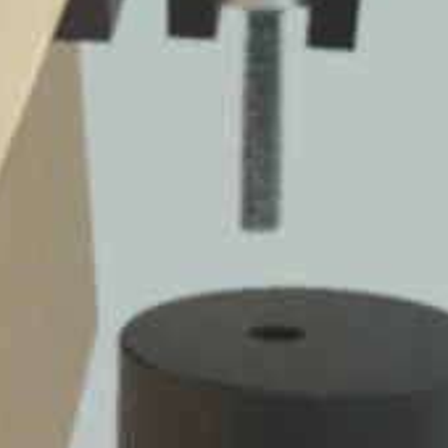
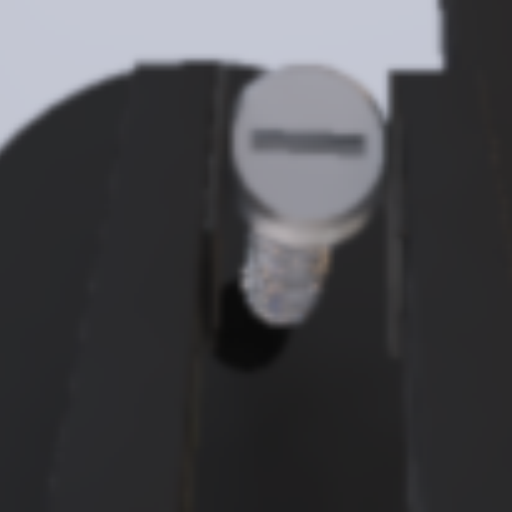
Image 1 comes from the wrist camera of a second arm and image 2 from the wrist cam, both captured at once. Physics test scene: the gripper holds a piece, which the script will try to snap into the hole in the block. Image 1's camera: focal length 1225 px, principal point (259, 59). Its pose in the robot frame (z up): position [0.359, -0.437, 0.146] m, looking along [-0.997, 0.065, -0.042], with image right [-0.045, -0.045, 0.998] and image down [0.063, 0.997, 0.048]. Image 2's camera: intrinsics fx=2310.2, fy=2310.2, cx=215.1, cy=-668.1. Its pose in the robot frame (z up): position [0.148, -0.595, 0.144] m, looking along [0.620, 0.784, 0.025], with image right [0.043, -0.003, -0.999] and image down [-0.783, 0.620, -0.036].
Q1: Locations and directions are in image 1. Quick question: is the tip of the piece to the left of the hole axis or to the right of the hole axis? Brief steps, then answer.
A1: Tip at (260, 229), hole at (276, 333)
Gap along the axis ≈ 13.4 mm
Pushed straight in, it lands at (258, 331)
Its miss has a component of 18.2 px to the left
Scale that way ≈ 7.74 px/mm
Offset = 18.2 / 7.74 = 2.4 mm
Final answer: left

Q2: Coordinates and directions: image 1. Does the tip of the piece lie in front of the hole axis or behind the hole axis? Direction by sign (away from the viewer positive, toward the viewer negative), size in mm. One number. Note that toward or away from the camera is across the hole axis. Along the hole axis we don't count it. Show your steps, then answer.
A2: Image 1: tip at (260, 229), hole at (276, 333)
Image 2: tip at (282, 284), hole at (246, 324)
Let g be the gap along the axis, d the offset away from image 1's camera, and s the offset to the right in image 1
s ≈ -2.4 mm
In image 1 it looks 13.0 mm out along the axis: 0.96 g + 0.28 d = 13.0
In image 2 it looks 3.3 mm out along the axis: 0.26 g - 0.95 d - 0.14 s = 3.3
Solving: g = 13.4 mm, d = 0.5 mm
Final answer: 0.5

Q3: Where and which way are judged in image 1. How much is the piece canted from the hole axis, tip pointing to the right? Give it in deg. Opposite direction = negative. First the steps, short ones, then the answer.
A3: Tip at (260, 229)
20 mm back along its center line: (263, 74)
If it were straight, that would be at (263, 74)
The difference has a component of 0.0 px to the right
At about 7.83 px/mm, that's 0.0 / 7.83 = 0.0 mm
Its rear end leans asin(0.0 / 20) = 0° that way
Final answer: 0
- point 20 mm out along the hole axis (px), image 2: (256, 251)
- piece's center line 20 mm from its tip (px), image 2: (297, 202)
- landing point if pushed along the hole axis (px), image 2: (274, 332)
